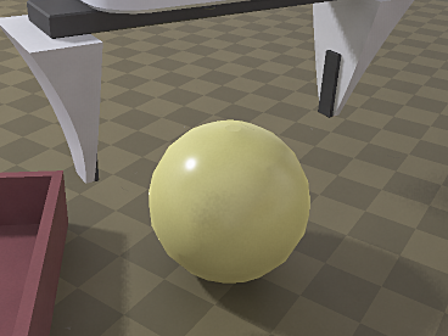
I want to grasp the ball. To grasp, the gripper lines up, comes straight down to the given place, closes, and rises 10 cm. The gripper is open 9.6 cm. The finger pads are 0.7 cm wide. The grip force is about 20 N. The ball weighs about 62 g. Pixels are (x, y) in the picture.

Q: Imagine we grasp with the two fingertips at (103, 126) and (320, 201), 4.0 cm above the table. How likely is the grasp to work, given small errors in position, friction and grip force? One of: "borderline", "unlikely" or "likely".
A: borderline
